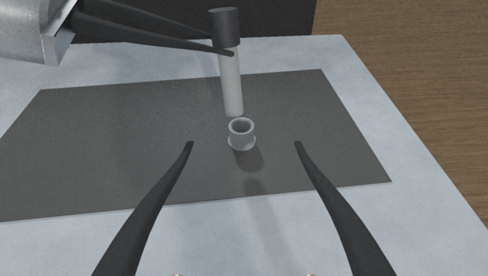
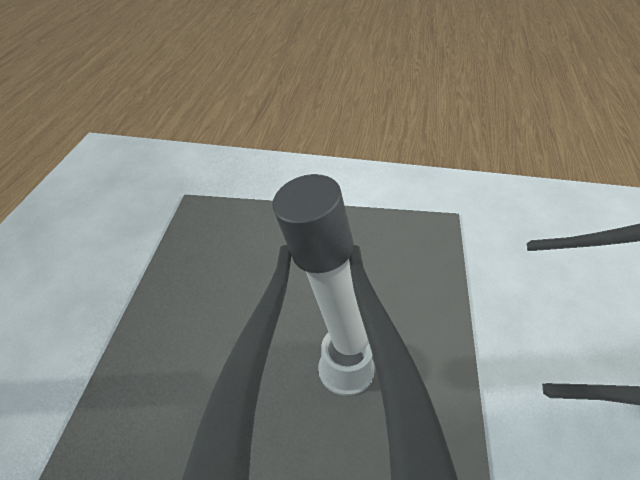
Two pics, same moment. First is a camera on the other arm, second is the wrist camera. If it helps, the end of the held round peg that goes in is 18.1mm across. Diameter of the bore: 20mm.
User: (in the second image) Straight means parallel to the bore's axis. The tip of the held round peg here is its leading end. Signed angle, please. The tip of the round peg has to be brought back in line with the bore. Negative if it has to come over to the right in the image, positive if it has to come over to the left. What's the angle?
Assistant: 11°
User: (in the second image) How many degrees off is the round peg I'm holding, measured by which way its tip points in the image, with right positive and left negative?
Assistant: 11°
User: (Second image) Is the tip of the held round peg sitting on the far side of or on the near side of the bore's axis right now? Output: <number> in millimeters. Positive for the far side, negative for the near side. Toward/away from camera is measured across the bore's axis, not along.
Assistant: -6.4
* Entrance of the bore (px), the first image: (241, 125)
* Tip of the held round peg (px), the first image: (234, 112)
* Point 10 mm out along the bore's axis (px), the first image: (241, 118)
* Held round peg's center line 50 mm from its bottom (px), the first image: (228, 62)
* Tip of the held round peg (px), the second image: (351, 338)
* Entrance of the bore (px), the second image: (347, 347)
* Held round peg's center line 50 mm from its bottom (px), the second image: (330, 274)
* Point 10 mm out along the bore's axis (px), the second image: (347, 337)
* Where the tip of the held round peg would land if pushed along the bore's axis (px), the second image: (350, 358)
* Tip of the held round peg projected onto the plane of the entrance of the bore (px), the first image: (235, 127)
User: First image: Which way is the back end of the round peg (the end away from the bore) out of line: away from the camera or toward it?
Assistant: Away from the camera
